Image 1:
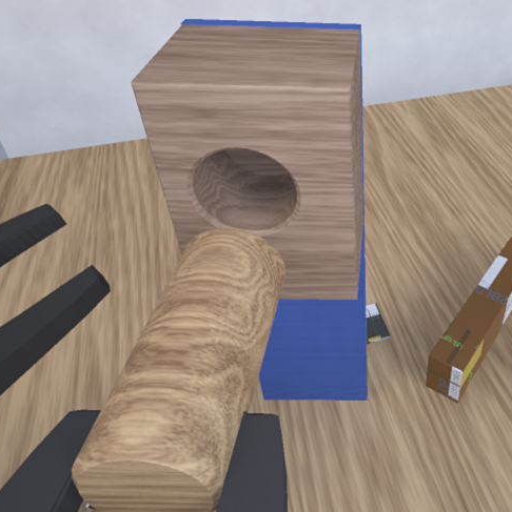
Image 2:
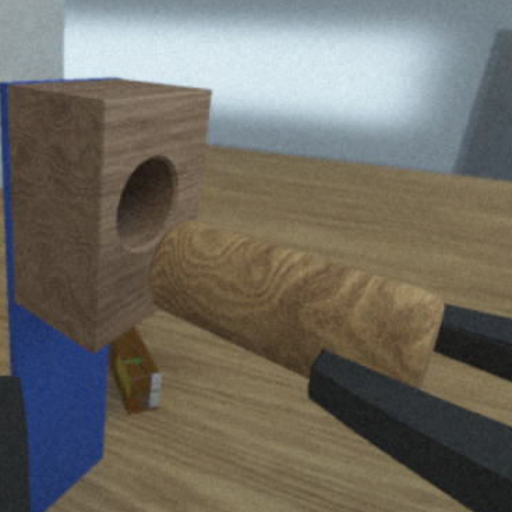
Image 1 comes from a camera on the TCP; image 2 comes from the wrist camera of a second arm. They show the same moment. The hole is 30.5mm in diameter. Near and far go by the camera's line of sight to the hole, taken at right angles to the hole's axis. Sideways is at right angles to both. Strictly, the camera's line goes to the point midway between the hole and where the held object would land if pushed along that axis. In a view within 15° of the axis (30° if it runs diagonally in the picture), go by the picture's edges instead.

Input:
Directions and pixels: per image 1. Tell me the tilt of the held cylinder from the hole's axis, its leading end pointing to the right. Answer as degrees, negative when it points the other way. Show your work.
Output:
Leading end at (236, 262)
50 mm back along its center line: (177, 415)
If it were straight, that would be at (183, 420)
The difference has a component of 7.3 px to the left
At about 4.71 px/mm, that's 7.3 / 4.71 = 1.5 mm
Its tail end leans asin(1.5 / 50) = 2° that way, so its leading end points to the right
Final answer: +2
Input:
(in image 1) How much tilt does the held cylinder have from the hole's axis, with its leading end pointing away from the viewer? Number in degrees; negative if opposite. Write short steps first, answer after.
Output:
If it were straight, the held cylinder would be seen about 47° from end-on
It's seen about 45° from end-on
Its tail end leans 47 - 45 = 2° toward the viewer, so its leading end points away from the viewer
Final answer: +2
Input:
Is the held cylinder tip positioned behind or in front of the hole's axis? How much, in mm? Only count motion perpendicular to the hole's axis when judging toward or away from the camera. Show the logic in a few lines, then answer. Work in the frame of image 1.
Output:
Image 1: leading end at (236, 262), hole at (244, 194)
Image 2: leading end at (173, 263), hole at (149, 205)
Let g be the gap along the axis, d the offset away from image 1's camera, and s the offset to the right in image 1
s ≈ 4.3 mm
In image 1 it looks 19.8 mm out along the axis: 0.64 g + 0.77 d - 0.02 s = 19.8
In image 2 it looks 15.3 mm across the axis (down is positive): 1.0 d - 0.04 s = 15.3
Solving: g = 12.5 mm, d = 15.5 mm
Final answer: Behind, 15.5 mm
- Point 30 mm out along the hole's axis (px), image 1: (217, 266)
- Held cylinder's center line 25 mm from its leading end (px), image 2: (247, 291)
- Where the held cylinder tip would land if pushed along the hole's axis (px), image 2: (142, 250)
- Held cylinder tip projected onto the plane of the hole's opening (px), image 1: (245, 235)
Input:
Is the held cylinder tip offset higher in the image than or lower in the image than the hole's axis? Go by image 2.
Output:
Lower
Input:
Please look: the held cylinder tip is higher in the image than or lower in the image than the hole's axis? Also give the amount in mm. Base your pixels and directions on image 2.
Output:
Lower, 14.9 mm
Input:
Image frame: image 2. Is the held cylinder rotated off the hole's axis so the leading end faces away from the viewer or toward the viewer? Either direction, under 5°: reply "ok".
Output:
ok
